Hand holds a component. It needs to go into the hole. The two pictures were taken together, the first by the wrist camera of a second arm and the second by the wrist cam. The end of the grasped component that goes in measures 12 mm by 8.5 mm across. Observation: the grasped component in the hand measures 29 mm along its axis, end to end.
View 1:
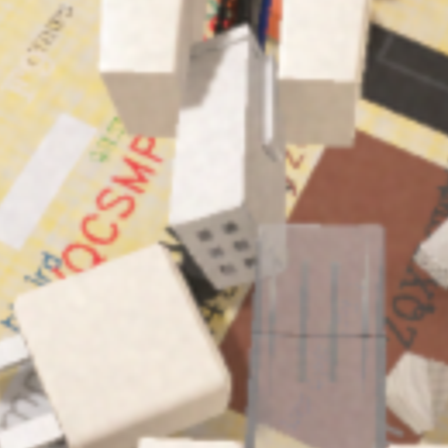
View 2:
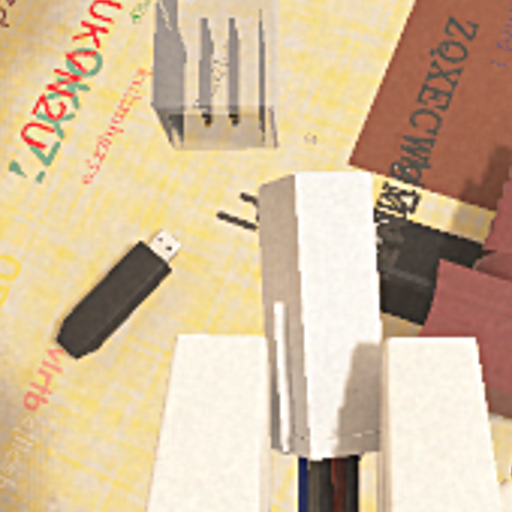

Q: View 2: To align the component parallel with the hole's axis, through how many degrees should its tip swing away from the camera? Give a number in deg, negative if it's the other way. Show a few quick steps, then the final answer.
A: If it were straight, the component would be seen about 76° from end-on
It's seen about 83° from end-on
Its back end leans 83 - 76 = 7° away from the camera, so its tip points toward the camera
So: 7

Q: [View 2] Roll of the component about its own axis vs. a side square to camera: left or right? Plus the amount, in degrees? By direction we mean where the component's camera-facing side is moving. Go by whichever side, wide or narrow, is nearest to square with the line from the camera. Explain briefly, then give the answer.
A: Across its tip, its midline runs from (274, 179) to (347, 178)
Square to the camera, that would run from (272, 181) to (350, 176)
So it's rolled about 22° right
So: Right, 22 degrees

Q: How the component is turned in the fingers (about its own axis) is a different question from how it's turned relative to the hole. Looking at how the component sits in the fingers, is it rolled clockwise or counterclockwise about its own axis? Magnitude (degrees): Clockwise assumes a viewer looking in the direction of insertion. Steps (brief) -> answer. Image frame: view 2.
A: Across its tip, its midline runs from (274, 179) to (347, 178)
Square in the fingers, that would run from (272, 181) to (350, 176)
So it's rolled about 23° clockwise
So: Clockwise, 23 degrees

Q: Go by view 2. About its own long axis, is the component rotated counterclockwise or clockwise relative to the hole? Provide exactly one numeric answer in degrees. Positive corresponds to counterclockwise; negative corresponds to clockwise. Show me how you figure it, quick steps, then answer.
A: Across its tip, its midline runs from (274, 179) to (347, 178)
Matched to the hole, that would run from (272, 181) to (350, 176)
So it's rolled about 22° clockwise
So: -22

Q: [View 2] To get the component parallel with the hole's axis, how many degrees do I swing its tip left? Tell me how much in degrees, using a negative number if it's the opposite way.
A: -3

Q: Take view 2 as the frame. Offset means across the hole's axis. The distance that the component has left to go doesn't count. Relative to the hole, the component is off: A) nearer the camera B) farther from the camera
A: B

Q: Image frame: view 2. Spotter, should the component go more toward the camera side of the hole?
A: Yes

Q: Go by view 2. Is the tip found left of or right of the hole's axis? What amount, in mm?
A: Right, 10.0 mm

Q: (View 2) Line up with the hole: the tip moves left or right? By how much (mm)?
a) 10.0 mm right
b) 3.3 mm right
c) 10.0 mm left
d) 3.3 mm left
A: c
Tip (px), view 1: (229, 249)
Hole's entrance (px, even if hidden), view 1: (320, 267)
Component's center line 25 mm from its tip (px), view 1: (235, 97)
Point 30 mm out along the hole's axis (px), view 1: (324, 57)
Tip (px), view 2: (311, 179)
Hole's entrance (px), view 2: (218, 131)
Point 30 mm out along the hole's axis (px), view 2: (217, 416)
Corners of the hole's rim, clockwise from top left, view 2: (167, 114), (258, 113), (265, 147), (183, 147)
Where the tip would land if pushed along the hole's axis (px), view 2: (311, 139)
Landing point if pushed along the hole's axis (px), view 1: (226, 283)

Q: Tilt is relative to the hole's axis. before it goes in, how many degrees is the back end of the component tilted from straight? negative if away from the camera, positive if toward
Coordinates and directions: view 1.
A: -7°

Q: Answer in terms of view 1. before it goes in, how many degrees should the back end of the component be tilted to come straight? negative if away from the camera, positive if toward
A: +7°
